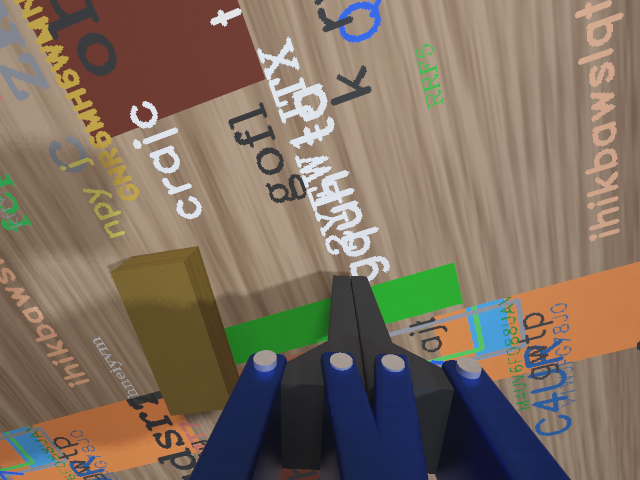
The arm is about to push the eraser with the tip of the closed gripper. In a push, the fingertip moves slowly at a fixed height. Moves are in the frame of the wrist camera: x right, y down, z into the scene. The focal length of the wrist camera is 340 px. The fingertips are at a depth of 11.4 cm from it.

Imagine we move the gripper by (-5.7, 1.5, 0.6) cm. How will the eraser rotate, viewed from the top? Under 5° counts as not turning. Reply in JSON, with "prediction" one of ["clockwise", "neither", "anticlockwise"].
{"prediction": "clockwise"}
